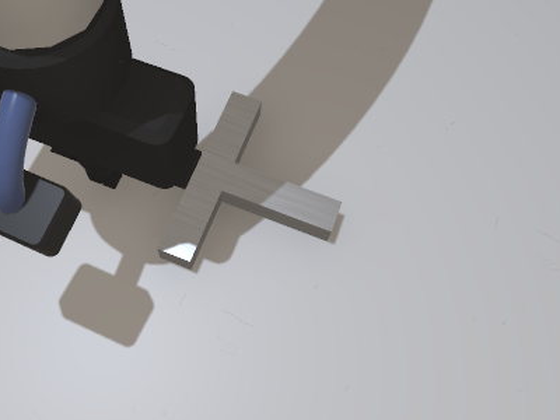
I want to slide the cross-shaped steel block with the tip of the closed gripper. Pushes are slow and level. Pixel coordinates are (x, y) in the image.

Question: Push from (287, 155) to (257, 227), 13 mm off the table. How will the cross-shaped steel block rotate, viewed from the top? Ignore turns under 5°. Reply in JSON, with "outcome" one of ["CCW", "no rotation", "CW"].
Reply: {"outcome": "CW"}

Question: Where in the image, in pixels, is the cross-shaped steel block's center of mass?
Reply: (212, 176)

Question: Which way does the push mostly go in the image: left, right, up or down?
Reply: down
